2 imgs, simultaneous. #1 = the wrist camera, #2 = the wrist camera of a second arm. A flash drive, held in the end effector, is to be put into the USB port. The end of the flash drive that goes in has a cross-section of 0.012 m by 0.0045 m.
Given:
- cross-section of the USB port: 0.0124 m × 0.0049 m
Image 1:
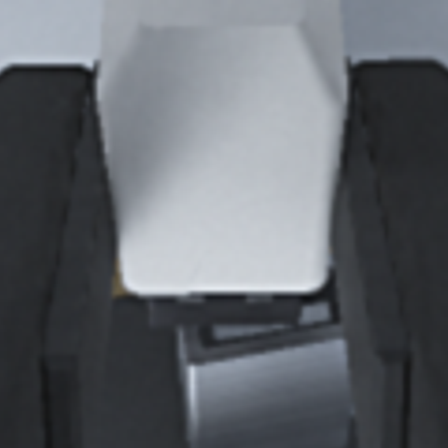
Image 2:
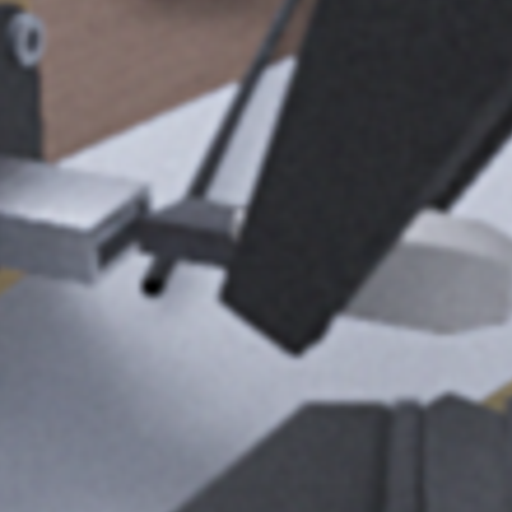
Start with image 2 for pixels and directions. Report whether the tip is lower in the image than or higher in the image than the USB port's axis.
Higher

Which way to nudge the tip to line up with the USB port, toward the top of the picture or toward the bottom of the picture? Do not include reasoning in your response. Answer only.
Down

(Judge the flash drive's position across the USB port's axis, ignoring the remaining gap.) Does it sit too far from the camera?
Yes.

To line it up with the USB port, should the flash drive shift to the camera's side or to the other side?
the camera's side

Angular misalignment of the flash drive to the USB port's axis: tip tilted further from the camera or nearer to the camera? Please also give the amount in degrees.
0°

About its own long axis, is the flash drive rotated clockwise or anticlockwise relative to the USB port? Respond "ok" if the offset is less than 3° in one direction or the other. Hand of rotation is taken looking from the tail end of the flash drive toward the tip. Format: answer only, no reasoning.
Clockwise

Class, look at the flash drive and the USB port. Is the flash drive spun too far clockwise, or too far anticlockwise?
clockwise

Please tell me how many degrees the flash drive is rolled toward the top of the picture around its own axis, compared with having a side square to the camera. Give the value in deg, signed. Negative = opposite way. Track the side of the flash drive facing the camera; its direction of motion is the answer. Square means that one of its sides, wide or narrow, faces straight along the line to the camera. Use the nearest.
-17
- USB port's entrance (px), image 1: (269, 306)
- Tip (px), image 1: (225, 299)
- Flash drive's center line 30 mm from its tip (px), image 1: (222, 96)
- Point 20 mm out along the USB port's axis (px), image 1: (274, 187)
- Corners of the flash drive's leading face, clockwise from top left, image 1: (151, 274), (298, 271), (301, 326), (149, 328)
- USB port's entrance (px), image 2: (123, 232)
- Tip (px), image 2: (161, 224)
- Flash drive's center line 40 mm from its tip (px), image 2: (499, 281)
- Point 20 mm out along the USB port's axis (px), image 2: (284, 262)
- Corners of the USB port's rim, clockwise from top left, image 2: (95, 233), (147, 193), (148, 232), (97, 273)
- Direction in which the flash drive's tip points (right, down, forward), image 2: [-0.96, -0.14, 0.23]
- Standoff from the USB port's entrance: 3 mm
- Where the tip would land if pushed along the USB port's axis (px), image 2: (138, 220)
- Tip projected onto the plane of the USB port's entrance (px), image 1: (225, 316)

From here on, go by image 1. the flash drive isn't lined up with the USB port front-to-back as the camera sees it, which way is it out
forward, toward the camera

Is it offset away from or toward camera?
Toward
